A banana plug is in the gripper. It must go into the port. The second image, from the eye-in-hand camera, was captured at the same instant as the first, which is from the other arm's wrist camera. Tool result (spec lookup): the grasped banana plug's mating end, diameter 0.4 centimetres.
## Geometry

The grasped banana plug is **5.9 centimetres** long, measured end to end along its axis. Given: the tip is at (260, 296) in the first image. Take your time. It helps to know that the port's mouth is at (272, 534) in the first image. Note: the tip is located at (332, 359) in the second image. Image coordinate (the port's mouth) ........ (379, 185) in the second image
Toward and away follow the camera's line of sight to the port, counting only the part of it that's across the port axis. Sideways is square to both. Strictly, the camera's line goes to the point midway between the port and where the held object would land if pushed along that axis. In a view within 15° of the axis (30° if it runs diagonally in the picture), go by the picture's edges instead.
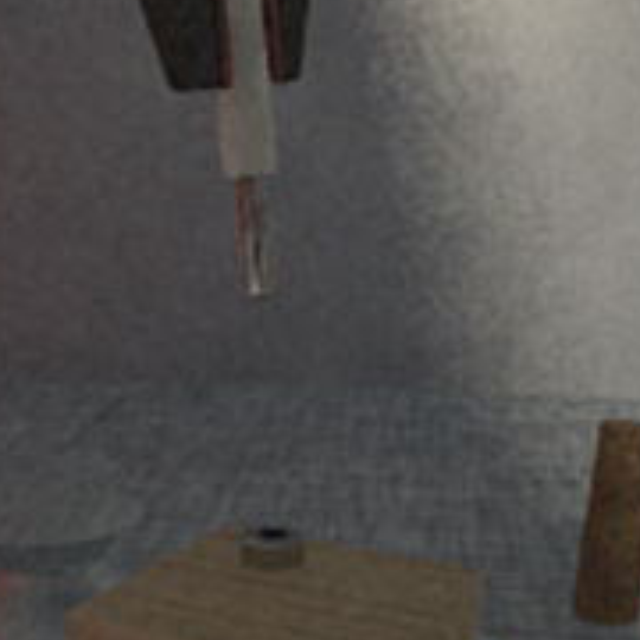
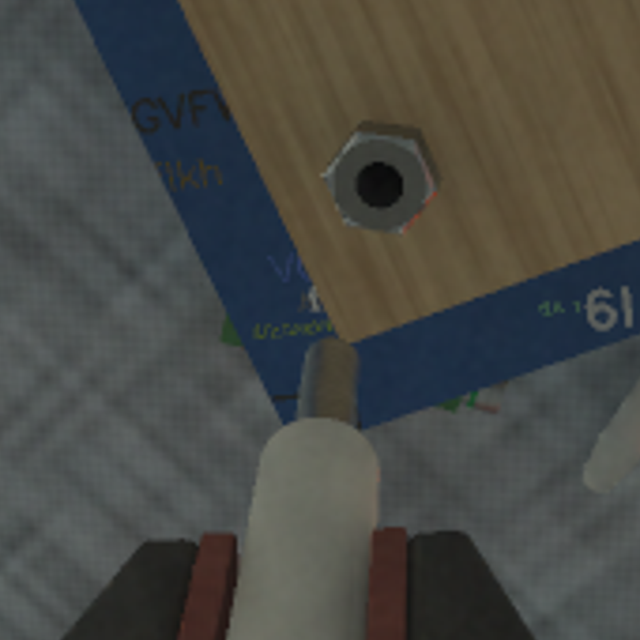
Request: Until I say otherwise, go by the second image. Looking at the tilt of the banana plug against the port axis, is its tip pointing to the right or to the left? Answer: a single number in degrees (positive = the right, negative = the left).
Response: -6

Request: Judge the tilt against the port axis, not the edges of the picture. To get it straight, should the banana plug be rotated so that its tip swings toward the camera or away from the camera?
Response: Toward the camera

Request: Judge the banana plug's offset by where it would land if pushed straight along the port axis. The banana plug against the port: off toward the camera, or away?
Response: away

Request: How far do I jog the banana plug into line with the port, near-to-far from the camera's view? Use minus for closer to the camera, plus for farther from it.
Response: -0.7 mm

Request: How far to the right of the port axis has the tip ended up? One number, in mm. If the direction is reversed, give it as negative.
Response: 1.9

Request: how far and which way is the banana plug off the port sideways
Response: 1.9 mm right

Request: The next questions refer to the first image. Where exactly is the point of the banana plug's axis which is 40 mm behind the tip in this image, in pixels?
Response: (235, 20)

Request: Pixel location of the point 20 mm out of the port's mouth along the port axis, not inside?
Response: (274, 406)

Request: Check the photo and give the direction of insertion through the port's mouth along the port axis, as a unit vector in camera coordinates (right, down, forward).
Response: [0.01, 0.97, 0.24]

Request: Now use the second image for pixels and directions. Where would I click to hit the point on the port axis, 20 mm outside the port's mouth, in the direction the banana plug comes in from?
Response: (346, 261)

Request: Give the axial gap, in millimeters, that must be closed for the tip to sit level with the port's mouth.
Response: 36.3 mm

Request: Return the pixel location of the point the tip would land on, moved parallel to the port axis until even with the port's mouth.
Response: (395, 200)

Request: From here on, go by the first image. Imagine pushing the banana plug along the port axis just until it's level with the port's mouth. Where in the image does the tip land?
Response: (259, 533)
